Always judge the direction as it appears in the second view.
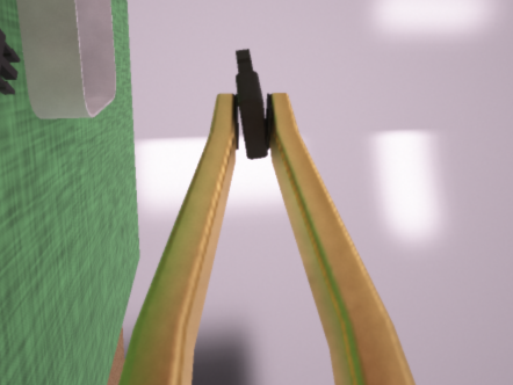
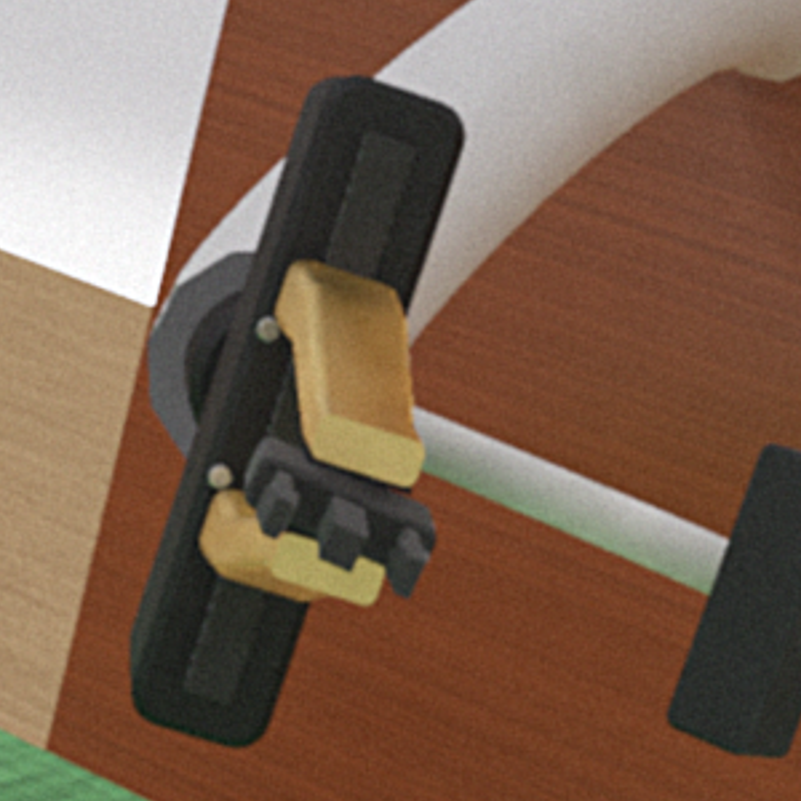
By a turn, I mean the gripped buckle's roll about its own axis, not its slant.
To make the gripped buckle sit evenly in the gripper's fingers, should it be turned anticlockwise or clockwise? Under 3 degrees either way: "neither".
anticlockwise

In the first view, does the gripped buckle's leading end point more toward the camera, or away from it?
away
